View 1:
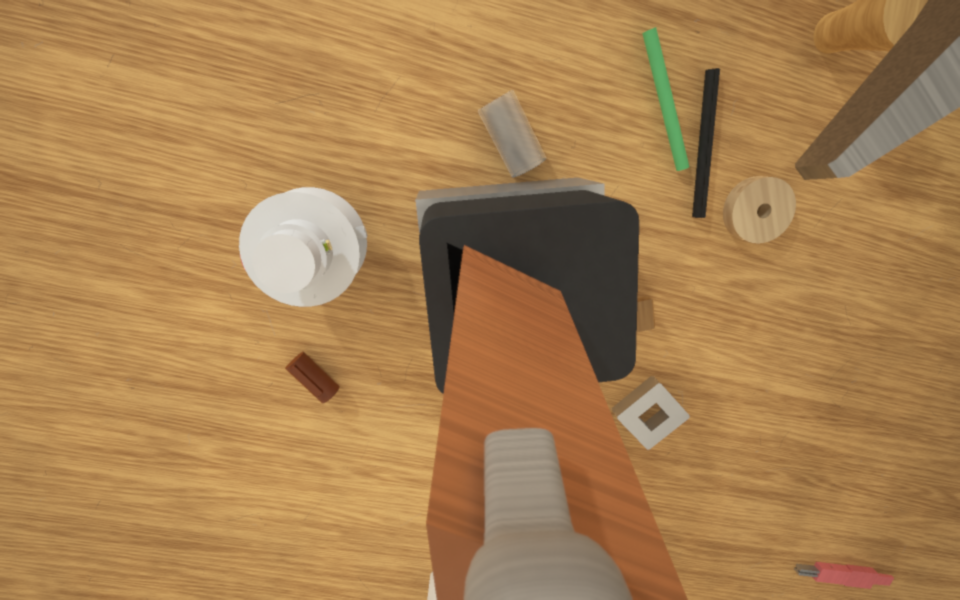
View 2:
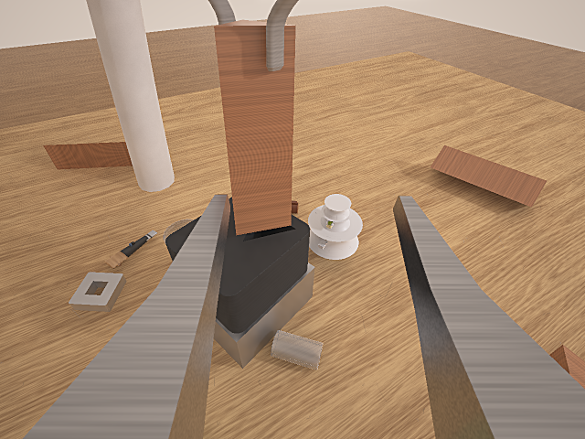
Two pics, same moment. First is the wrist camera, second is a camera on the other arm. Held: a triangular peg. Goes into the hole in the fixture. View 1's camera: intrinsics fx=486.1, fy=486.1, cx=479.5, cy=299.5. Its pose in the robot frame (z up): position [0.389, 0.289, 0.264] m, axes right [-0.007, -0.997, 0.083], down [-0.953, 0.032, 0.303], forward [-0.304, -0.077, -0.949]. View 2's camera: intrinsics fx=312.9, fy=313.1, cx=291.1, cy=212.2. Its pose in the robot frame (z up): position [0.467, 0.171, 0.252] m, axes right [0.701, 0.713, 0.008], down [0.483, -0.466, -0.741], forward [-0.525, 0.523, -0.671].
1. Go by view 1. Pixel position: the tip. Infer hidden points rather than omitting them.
(498, 294)

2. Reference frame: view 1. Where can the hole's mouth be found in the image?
(481, 291)

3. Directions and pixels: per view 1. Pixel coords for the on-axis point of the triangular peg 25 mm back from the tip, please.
(501, 324)

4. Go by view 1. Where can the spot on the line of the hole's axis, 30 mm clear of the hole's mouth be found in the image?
(490, 318)

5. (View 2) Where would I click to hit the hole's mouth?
(266, 224)

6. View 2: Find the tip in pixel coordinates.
(260, 220)

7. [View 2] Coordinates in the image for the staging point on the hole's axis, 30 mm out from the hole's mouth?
(263, 192)

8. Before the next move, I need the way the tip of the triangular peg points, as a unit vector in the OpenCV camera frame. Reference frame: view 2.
[-0.02, 0.81, 0.58]

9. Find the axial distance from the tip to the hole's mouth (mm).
7.9

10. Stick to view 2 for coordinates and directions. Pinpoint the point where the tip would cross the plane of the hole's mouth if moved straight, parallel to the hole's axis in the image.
(261, 228)

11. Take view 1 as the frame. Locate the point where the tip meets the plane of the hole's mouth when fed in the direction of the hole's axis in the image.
(496, 288)

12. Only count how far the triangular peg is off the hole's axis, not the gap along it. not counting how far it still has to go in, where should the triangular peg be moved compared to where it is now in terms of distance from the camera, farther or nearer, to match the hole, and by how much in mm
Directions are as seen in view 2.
farther, 4.0 mm

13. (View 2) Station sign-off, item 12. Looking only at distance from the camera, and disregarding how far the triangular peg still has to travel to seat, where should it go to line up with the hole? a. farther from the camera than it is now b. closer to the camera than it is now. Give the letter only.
a

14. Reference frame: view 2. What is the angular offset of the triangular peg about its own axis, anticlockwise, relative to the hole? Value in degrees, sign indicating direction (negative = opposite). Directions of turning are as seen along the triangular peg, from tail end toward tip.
0

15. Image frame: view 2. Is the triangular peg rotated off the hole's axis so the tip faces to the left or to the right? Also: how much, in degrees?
1° left

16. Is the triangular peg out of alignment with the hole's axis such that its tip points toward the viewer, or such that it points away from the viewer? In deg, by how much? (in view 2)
6° toward

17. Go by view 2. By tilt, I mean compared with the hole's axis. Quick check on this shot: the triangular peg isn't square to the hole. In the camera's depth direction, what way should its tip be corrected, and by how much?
Away from the camera, 6°
